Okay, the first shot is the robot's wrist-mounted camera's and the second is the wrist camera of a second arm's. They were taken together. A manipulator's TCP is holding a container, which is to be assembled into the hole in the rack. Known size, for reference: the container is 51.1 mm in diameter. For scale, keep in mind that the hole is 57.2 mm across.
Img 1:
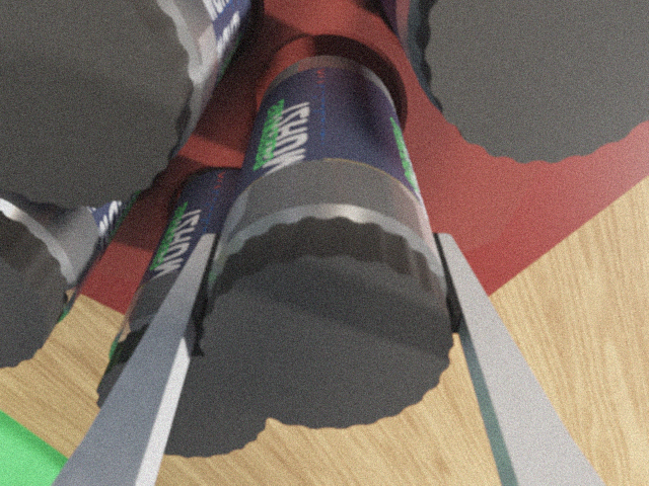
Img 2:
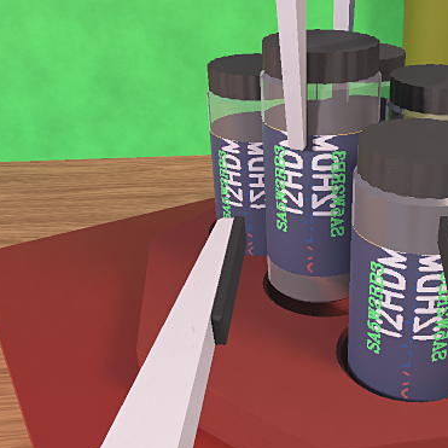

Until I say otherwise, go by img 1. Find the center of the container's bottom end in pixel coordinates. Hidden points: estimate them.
(326, 123)
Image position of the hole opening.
(326, 115)
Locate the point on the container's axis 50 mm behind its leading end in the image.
(326, 190)
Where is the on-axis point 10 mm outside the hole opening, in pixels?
(326, 125)
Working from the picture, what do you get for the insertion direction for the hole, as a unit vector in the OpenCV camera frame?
[0.00, -0.58, 0.81]
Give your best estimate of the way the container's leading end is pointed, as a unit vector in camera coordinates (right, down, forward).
[0.00, -0.58, 0.81]
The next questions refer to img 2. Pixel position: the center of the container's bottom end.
(320, 275)
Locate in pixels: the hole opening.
(324, 280)
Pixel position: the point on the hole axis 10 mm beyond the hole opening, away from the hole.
(325, 263)
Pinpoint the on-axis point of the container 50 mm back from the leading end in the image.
(320, 182)
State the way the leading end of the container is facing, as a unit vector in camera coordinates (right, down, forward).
[-0.02, 0.89, 0.46]
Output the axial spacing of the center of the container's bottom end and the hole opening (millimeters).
2.4 mm
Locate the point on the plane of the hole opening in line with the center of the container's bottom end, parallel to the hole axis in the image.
(320, 280)
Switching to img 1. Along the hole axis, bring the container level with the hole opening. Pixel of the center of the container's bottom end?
(326, 121)
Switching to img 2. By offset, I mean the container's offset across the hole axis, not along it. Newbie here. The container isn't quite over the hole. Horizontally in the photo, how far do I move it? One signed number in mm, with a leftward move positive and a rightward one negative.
-2.3 mm
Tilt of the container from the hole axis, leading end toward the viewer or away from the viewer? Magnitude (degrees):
0 degrees
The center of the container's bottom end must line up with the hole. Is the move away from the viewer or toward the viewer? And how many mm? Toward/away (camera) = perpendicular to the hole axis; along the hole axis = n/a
Toward, 0.7 mm
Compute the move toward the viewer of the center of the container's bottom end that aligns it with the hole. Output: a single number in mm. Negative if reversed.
+0.7
